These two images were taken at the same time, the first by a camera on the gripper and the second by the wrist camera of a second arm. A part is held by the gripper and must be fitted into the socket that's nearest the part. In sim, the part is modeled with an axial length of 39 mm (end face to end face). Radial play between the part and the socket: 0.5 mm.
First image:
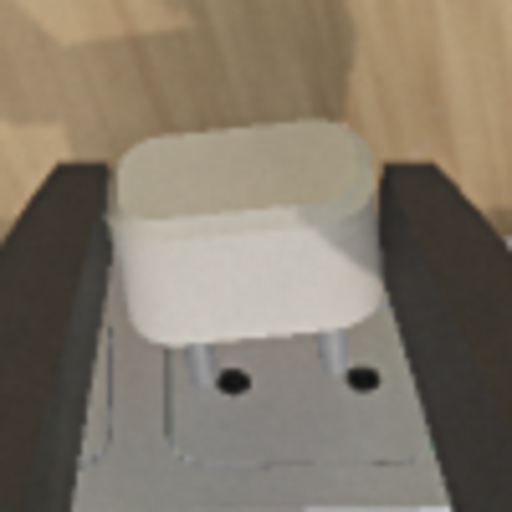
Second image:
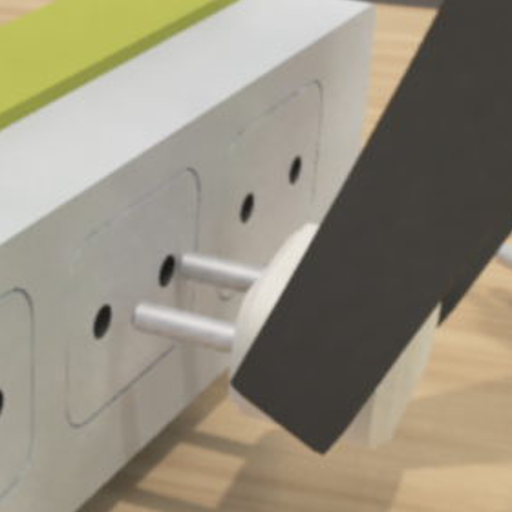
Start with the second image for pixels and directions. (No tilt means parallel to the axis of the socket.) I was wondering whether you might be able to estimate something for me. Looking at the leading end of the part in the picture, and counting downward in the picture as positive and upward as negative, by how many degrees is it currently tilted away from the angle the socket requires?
+2.9°
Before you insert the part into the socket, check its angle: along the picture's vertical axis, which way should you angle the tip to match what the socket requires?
Up
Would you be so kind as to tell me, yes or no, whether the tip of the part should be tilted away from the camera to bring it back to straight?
Yes
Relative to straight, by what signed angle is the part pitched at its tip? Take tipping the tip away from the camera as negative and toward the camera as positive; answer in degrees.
+7.7°
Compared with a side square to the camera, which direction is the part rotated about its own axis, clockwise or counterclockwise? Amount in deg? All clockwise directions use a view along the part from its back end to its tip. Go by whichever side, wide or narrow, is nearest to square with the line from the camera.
28.3° counterclockwise
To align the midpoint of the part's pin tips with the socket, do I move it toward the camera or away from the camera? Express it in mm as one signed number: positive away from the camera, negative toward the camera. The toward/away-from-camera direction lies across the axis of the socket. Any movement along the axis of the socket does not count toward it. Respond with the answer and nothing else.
-3.6
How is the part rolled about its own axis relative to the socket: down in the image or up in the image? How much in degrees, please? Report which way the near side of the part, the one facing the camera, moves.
1.5° up
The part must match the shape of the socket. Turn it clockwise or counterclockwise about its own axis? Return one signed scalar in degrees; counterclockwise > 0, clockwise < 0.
1.5
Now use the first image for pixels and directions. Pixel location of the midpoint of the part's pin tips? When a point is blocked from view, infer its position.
(269, 372)
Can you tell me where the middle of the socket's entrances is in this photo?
(298, 380)
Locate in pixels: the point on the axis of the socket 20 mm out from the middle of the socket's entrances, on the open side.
(304, 284)
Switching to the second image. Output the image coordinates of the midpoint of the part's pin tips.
(159, 288)
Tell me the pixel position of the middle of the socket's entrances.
(135, 295)
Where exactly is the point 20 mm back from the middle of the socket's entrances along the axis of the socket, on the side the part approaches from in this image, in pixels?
(258, 332)
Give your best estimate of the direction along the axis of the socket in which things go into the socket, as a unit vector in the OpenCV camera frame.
[-0.84, -0.26, 0.48]
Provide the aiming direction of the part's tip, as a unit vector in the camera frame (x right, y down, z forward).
[-0.91, -0.22, 0.35]
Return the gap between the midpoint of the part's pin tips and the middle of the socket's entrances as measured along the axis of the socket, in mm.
1.7
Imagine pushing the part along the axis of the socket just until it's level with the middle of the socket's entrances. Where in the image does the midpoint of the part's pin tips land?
(149, 285)
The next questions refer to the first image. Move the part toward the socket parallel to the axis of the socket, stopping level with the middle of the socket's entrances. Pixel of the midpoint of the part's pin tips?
(269, 380)
